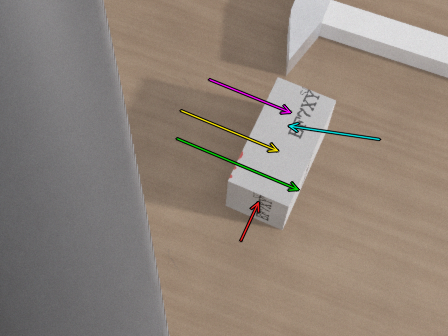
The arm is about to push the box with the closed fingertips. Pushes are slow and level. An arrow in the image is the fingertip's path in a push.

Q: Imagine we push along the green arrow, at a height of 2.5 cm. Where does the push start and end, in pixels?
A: From (177, 138) to (297, 189)

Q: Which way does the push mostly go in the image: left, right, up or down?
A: right

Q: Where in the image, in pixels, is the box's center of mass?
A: (280, 153)

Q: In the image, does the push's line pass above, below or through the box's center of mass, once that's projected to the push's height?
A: Below it

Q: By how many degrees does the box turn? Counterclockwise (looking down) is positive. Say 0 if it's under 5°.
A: 53
